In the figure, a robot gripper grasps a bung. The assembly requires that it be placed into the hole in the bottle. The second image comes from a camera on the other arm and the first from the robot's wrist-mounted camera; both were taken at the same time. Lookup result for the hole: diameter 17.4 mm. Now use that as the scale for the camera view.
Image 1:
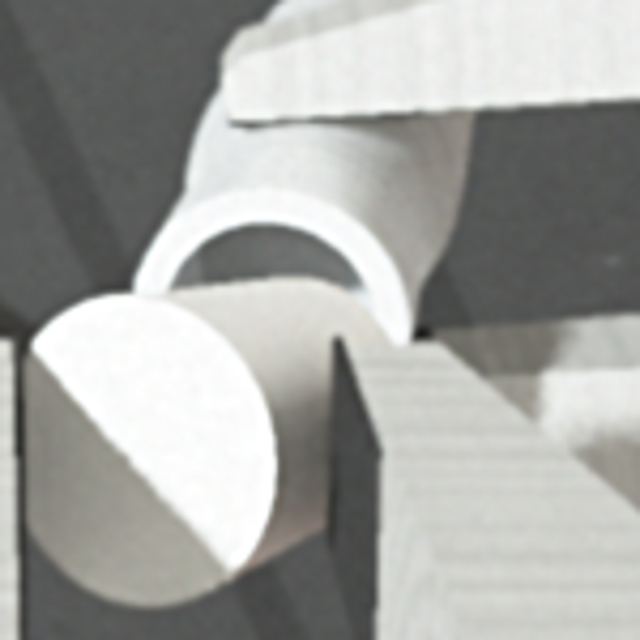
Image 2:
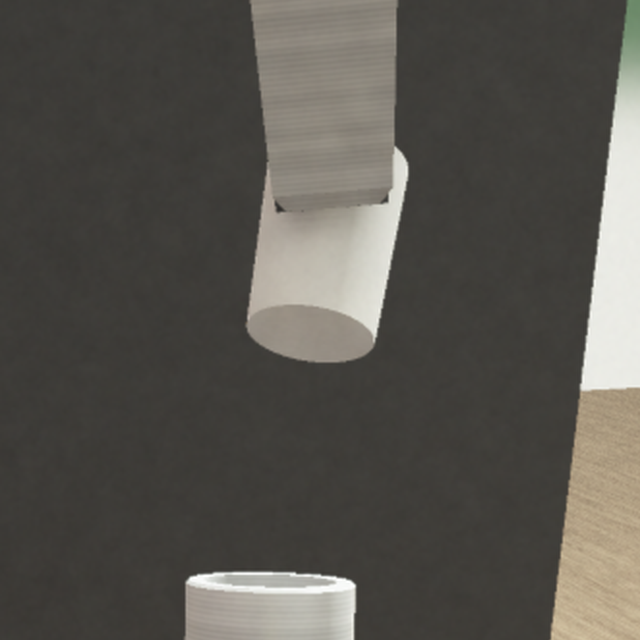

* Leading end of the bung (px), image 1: (301, 397)
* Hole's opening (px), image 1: (269, 327)
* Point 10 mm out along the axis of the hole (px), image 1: (255, 364)
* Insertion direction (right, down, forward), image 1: [0.20, -0.08, 0.98]
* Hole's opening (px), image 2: (270, 580)
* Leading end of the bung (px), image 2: (310, 334)
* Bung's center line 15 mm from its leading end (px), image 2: (327, 227)
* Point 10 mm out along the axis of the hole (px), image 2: (271, 503)
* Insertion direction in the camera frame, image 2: [-0.02, 1.00, 0.06]
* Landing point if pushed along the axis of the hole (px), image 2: (304, 585)
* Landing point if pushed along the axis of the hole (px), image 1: (338, 277)

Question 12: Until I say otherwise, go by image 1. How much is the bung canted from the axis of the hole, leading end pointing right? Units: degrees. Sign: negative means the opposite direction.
21

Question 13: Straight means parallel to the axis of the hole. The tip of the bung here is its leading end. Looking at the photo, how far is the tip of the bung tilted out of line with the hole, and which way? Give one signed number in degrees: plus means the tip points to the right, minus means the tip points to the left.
21°

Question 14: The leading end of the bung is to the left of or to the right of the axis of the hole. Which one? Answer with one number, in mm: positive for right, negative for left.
3.8

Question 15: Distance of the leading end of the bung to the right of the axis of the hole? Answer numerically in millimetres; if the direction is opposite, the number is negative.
3.8

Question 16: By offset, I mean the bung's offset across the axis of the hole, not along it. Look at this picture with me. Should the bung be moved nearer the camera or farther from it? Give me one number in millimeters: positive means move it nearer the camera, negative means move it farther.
-5.8 mm

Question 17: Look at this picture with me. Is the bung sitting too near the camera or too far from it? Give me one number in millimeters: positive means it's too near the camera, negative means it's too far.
+5.8 mm
